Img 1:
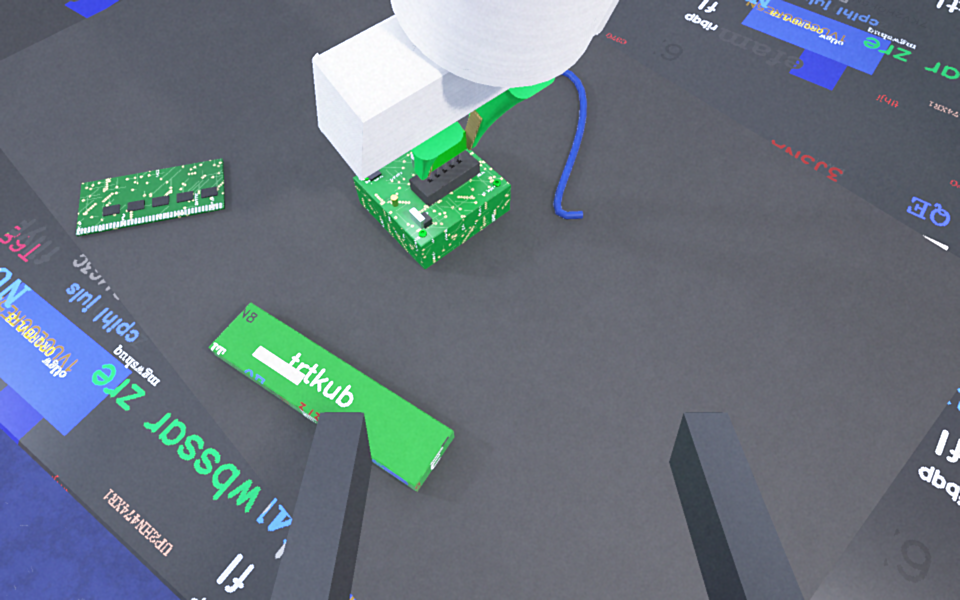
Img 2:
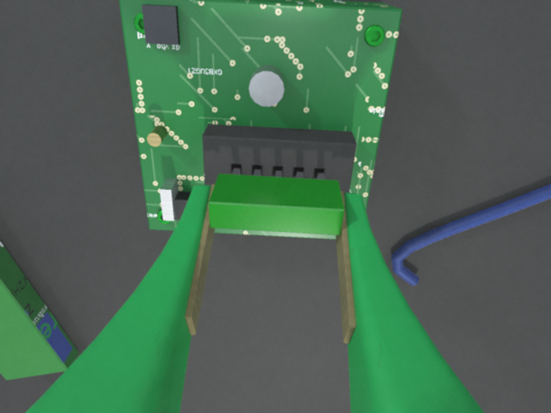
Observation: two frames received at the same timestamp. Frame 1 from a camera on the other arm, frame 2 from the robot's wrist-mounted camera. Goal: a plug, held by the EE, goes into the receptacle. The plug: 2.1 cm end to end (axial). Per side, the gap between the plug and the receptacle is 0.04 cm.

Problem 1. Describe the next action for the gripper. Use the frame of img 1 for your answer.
It's lined up and straight, so push it straight in.
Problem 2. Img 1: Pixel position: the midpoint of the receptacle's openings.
(444,170)
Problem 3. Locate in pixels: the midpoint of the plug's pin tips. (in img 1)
(444,168)
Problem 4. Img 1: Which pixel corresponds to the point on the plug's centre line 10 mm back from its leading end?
(443,155)
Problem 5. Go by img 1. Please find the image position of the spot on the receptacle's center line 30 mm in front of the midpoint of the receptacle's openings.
(440,129)
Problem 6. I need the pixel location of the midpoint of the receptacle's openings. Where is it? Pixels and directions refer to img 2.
(277,171)
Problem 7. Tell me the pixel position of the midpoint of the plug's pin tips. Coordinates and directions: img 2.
(278,173)
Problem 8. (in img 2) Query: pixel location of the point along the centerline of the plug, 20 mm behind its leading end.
(275,216)
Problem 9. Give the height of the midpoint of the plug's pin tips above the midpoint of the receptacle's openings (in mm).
1.2 mm
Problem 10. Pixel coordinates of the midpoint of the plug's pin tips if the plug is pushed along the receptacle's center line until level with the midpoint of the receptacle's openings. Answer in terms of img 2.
(278,171)
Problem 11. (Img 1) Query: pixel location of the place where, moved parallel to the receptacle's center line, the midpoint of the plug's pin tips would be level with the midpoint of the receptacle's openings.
(445,170)
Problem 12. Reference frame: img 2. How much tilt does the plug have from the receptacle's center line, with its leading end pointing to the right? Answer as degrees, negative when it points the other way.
0
